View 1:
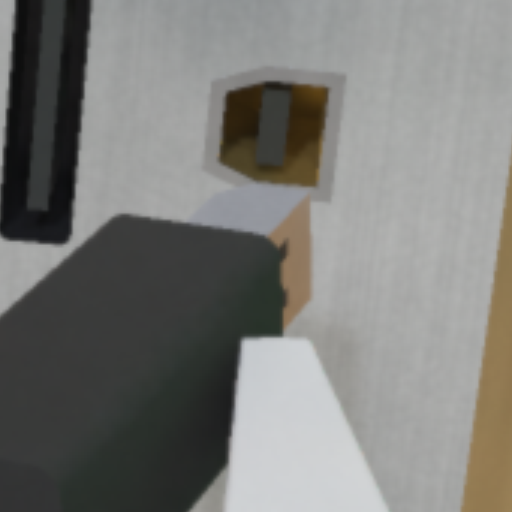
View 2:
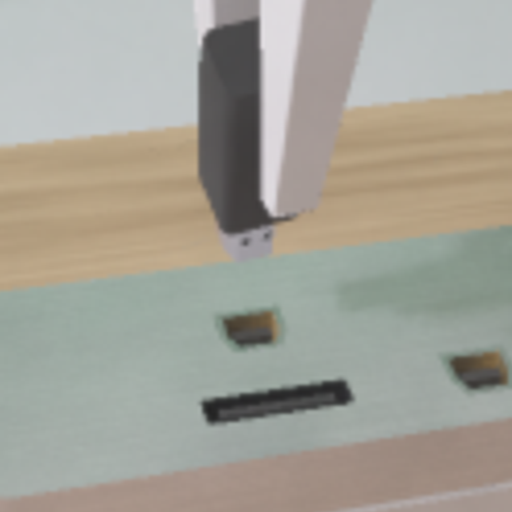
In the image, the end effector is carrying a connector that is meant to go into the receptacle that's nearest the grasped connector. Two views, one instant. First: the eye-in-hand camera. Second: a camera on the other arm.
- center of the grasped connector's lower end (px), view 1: (263, 236)
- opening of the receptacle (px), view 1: (272, 132)
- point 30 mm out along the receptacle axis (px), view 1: (254, 336)
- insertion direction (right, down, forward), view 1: [-0.01, -0.26, 0.97]
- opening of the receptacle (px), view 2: (252, 329)
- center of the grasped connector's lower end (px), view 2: (247, 240)
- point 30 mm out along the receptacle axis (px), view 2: (251, 175)
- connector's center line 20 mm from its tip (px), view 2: (250, 162)
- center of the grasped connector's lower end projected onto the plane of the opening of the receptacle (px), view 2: (247, 330)
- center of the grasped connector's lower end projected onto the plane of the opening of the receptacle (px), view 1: (274, 122)

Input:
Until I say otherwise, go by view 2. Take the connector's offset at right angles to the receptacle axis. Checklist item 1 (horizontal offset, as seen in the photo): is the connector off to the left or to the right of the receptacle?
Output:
Left

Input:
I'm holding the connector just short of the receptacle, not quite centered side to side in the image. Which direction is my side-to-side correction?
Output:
Rightward.

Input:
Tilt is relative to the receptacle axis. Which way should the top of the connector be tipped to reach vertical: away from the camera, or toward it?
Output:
away

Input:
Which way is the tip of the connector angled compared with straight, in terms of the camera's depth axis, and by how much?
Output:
Away from the camera, 19.9°

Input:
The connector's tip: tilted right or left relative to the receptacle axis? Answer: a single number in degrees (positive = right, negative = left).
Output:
-1.7

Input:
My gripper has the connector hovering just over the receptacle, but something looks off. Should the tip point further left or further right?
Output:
Further right.

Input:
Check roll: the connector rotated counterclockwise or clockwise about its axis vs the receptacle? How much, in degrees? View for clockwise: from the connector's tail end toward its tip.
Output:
7.3 degrees counterclockwise

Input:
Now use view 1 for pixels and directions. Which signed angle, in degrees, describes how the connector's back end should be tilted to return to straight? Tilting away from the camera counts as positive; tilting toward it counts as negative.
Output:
+3.0°
